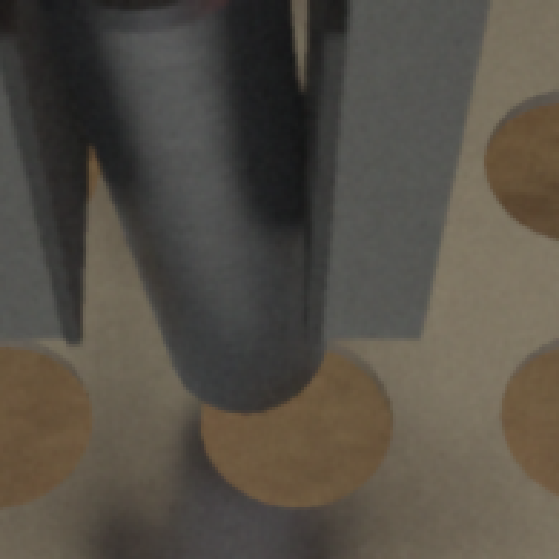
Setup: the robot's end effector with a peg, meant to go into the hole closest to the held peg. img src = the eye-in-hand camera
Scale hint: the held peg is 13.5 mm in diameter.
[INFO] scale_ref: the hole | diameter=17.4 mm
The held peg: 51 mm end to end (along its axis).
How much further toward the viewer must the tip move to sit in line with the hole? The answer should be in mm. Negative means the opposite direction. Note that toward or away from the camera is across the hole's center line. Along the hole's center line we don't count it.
2.5
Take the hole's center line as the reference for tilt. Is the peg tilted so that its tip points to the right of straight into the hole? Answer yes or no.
yes
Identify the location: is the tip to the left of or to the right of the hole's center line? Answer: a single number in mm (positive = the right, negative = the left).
-4.4
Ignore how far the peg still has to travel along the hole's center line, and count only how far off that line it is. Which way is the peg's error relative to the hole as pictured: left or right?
Left
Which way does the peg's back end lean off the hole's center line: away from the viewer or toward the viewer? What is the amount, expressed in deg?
Toward, 7°
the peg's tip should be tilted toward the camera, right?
yes
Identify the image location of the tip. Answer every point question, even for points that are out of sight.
[248, 341]
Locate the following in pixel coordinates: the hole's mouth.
[296, 419]
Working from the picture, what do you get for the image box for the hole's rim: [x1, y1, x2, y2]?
[201, 335, 392, 506]
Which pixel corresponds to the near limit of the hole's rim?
[295, 507]
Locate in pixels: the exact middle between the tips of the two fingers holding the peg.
[195, 224]
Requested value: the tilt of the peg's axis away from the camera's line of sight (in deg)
25°
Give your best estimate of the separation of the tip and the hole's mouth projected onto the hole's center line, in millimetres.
8.8 mm
